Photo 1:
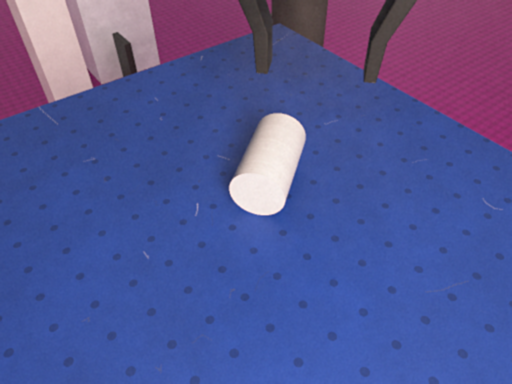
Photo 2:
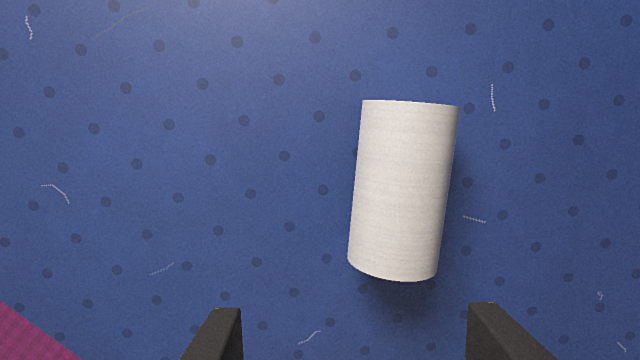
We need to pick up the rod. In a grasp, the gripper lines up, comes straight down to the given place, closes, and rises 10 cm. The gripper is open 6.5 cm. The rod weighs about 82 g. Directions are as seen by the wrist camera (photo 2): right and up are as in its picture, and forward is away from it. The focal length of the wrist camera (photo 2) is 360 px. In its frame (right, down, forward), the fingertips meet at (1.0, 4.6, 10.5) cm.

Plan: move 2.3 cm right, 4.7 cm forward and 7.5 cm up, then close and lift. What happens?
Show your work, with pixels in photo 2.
Open fingertips: (320, 112) and (474, 109)
Their height above the table: 2.2 cm
Way in: clear.
The fingers overlap it by 1.8 cm from their tips.
Width at the pads: 3.9 cm
Once gripped, the pads press on it about 10° from head-on.
Weight: about 82 g
Center of mass: (400, 185), 3.1 cm horizontally from the middle of where it's gripped
The pads can hold that.
Answer: It's held firmly, and lifts cleanly.
